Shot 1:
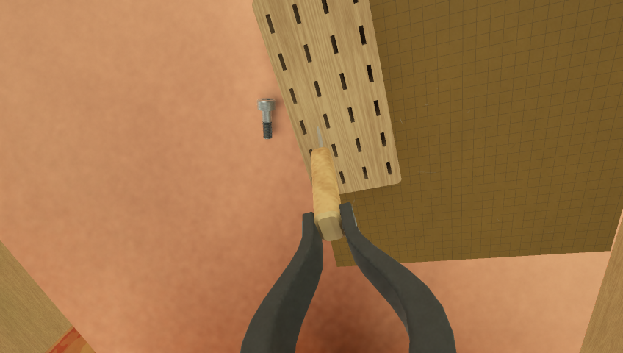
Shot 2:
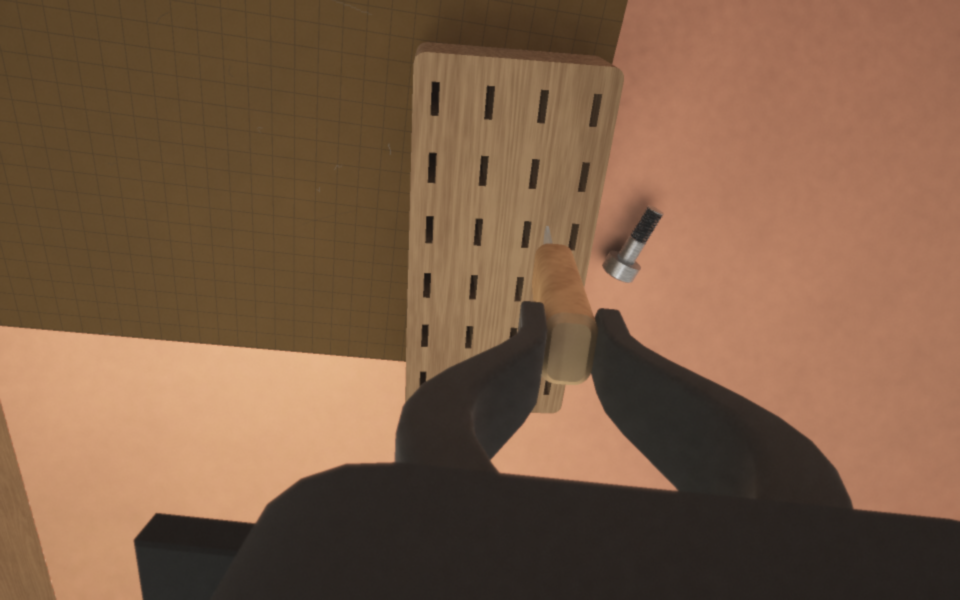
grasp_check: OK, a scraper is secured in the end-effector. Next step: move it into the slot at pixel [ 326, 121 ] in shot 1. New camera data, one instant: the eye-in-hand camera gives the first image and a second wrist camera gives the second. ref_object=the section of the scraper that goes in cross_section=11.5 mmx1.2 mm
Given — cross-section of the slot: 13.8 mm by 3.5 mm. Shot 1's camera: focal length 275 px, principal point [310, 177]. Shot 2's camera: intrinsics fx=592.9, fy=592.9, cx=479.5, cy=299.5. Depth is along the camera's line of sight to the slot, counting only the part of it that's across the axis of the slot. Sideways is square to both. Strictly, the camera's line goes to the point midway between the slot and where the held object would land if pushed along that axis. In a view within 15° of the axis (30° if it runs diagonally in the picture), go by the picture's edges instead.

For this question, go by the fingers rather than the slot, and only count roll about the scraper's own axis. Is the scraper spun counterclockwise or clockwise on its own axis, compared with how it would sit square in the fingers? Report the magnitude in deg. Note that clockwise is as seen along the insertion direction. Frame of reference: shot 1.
0°

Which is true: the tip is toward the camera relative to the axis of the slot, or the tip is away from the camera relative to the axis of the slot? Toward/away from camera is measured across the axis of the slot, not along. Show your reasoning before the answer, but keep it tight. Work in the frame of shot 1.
Shot 1: tip at [318, 128], slot at [326, 121]
Shot 2: tip at [544, 234], slot at [526, 234]
Let g be the gap along the axis, d the offset away from shot 1's camera, and s the offset to the right in shot 1
s ≈ -4.0 mm
In shot 1 it looks 8.6 mm out along the axis: 0.28 g + 0.96 d + 0.03 s = 8.6
In shot 2 it looks 2.5 mm out along the axis: 0.42 g - 0.45 d - 0.79 s = 2.5
Solving: g = 6.2 mm, d = 7.3 mm
=> Away

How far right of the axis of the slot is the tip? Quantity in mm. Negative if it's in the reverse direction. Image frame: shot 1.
-4.0

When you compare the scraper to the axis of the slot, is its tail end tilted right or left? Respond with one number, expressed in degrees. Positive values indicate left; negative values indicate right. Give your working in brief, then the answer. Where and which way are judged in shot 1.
Tip at [318, 128]
50 mm back along its center line: [322, 155]
If it were straight, that would be at [310, 148]
The difference has a component of 13.2 px right
At about 1.33 px/mm, that's 13.2 / 1.33 = 9.9 mm
Its tail end leans asin(9.9 / 50) = 11° that way, so its tip points left
=> -11

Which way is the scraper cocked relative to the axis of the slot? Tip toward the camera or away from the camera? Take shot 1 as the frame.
Toward

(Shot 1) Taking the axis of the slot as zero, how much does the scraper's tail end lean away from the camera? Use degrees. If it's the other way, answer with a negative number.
3

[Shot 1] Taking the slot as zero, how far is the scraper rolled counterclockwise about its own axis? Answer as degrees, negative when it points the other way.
0
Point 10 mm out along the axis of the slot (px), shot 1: [325, 124]
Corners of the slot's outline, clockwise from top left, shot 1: [322, 114], [326, 113], [330, 128], [326, 128]
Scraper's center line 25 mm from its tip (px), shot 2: [547, 248]
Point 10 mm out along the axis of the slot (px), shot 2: [529, 243]
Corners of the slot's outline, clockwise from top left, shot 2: [524, 221], [531, 221], [528, 248], [520, 247]
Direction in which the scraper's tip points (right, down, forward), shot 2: [0.05, -0.34, 0.94]
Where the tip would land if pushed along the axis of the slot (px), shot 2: [542, 228]
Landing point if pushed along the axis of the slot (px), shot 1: [319, 126]

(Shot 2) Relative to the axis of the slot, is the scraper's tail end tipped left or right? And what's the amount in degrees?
3° left
